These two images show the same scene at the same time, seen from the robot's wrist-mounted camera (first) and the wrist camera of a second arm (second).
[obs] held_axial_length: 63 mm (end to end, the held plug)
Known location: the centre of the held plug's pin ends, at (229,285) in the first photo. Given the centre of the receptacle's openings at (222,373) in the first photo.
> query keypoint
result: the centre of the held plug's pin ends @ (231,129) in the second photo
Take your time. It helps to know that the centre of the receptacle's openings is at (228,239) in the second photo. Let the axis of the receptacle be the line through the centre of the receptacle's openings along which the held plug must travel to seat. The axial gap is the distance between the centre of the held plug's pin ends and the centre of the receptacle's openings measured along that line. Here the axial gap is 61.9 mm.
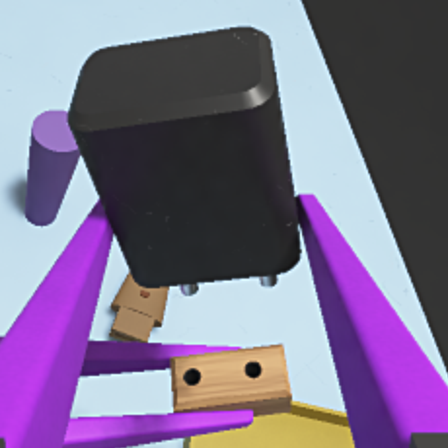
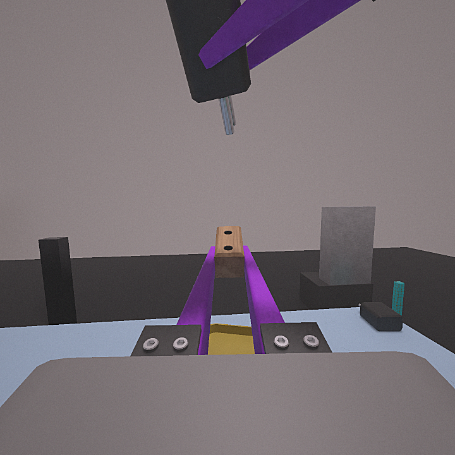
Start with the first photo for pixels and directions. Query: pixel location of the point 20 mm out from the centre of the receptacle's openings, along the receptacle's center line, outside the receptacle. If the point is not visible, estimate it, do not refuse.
(219,347)
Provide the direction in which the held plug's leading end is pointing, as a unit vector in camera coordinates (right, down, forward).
[0.18, 0.74, 0.65]
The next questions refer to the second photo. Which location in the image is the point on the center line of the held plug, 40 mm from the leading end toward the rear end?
(211,24)
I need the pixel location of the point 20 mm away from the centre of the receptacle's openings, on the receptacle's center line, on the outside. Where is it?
(227,209)
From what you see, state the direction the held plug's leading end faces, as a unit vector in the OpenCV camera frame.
[0.21, 0.80, 0.57]
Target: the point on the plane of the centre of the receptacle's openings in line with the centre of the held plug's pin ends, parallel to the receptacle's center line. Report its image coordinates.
(232,236)
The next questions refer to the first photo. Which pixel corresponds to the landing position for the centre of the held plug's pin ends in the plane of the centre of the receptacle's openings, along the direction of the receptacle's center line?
(236,380)
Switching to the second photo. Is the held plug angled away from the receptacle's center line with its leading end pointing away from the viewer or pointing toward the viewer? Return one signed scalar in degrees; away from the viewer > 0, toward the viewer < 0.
7
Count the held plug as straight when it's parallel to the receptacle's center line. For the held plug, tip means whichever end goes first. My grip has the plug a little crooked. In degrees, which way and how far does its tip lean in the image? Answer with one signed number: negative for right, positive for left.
-11°
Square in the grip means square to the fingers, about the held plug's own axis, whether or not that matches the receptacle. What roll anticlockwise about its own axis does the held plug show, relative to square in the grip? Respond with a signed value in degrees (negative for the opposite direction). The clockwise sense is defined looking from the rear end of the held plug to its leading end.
-1
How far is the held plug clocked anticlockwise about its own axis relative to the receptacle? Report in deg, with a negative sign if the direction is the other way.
-5
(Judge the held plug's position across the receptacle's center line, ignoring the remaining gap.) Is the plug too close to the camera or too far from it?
Too far
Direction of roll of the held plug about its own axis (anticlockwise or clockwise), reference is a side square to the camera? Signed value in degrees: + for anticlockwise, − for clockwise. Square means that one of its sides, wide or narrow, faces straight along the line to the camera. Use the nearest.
-6
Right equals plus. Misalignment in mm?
2.8 mm
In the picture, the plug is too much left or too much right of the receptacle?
Too much right
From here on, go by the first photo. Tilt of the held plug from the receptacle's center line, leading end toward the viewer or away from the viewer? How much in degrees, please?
Toward, 11°
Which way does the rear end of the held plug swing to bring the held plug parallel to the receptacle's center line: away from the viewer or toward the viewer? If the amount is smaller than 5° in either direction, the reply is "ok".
Toward
